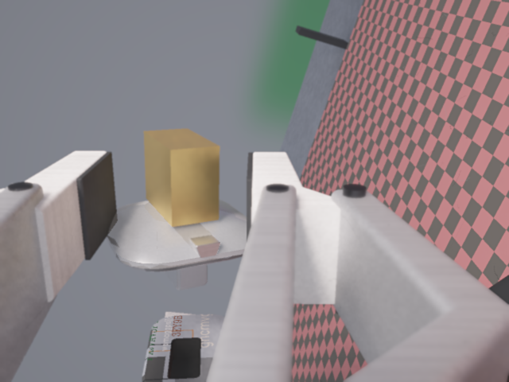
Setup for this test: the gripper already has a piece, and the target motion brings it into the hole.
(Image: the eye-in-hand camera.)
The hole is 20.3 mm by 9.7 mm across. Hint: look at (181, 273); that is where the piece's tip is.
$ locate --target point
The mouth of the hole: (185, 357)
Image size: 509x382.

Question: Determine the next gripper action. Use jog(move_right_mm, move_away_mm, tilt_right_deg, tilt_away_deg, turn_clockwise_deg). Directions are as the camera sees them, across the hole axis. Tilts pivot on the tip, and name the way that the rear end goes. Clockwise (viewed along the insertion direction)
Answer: jog(0.0, -0.3, -2, 0, 22)
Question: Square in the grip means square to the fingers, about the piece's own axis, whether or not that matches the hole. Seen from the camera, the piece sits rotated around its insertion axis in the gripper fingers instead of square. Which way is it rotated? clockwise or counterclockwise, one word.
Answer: counterclockwise
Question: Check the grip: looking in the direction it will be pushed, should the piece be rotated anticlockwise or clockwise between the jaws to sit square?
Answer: It should be rotated clockwise between the jaws.
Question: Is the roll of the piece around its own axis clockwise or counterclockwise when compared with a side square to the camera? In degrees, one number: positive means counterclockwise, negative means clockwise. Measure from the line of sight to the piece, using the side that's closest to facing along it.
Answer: 18.9
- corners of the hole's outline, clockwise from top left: (171, 338), (201, 337), (200, 377), (166, 379)
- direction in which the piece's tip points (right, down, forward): [-0.03, 0.95, 0.31]
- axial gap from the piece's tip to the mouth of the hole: 28.6 mm
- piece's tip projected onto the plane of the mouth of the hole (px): (185, 356)
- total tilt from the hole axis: 1.6 degrees
